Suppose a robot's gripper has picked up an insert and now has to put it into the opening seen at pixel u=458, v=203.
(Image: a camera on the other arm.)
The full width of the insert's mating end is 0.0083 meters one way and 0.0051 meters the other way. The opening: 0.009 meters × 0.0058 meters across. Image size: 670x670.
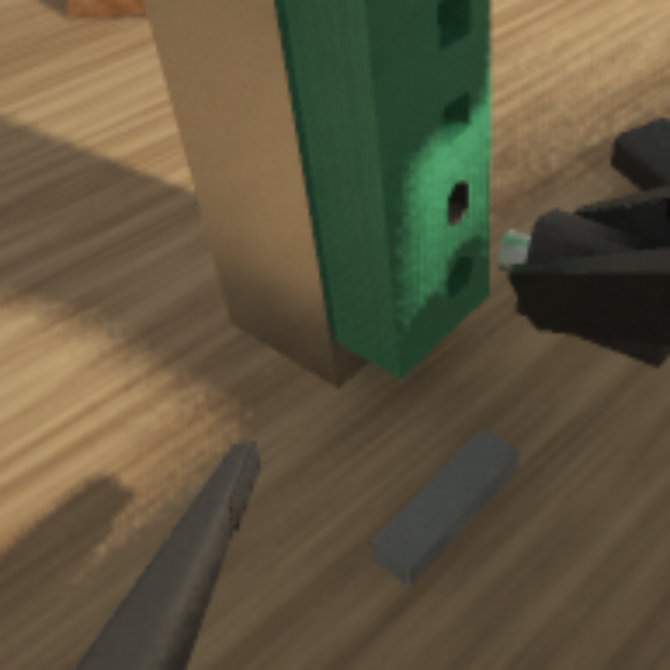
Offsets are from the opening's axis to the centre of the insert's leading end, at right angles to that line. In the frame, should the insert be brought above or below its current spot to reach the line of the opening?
Above

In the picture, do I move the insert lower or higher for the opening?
Move it higher in the picture.

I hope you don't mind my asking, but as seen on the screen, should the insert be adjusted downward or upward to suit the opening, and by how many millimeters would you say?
Upward, 4 mm

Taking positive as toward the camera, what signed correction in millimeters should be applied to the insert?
+6 mm
